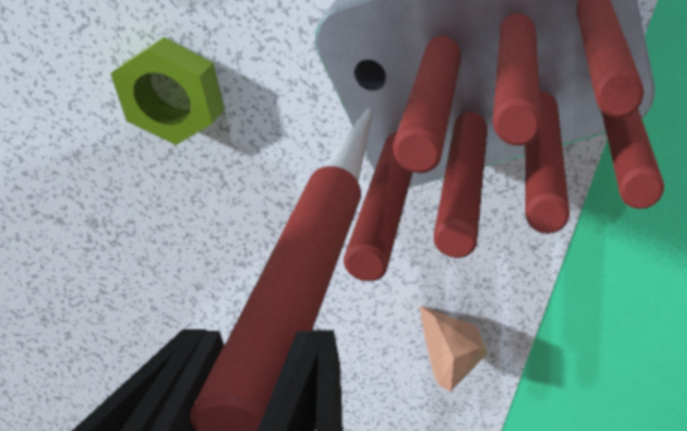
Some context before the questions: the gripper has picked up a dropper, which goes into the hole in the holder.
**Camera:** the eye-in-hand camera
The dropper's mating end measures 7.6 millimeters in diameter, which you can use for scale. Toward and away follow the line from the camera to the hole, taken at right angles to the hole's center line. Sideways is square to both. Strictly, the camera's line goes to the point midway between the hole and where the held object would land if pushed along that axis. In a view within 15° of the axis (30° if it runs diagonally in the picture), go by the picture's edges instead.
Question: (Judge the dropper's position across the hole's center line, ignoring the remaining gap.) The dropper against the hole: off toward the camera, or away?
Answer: toward the camera
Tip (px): (369, 111)
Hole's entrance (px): (370, 75)
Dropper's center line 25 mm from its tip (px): (349, 156)
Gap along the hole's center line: 37.2 mm
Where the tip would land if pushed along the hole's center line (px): (391, 60)
